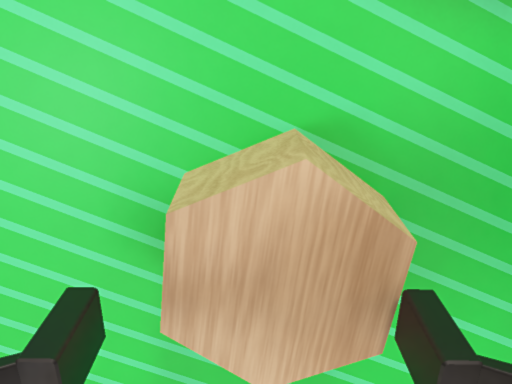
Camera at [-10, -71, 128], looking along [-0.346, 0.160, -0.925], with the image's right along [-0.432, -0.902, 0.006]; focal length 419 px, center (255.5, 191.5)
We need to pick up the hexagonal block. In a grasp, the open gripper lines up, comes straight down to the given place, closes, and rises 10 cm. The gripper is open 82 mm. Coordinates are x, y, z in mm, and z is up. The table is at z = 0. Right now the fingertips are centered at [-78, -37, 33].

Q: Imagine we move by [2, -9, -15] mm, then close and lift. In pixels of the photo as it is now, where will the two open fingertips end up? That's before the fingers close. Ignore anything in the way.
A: [139, 268] and [407, 270]

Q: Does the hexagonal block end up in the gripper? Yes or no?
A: Yes

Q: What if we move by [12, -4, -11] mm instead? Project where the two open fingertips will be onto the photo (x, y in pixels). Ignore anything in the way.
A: [102, 252] and [383, 255]
